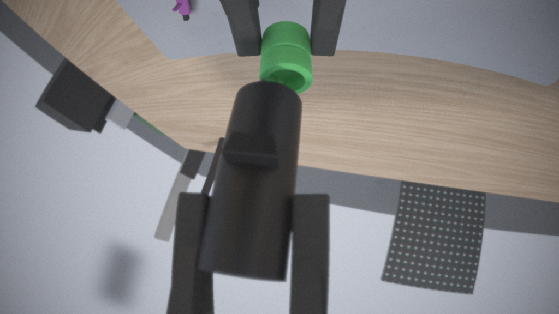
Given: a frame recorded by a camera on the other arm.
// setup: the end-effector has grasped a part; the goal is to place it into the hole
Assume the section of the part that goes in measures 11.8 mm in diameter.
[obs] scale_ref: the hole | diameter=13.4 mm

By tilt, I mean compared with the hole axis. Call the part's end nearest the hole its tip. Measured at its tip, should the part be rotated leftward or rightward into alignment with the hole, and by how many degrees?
Leftward, 5°
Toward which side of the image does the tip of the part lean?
Right
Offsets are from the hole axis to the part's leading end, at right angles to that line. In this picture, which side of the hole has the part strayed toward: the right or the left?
It has strayed toward the left.
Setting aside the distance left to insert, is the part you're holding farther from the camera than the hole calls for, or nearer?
Farther
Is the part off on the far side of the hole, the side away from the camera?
Yes
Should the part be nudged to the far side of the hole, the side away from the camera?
No
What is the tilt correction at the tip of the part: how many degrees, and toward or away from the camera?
7° toward the camera
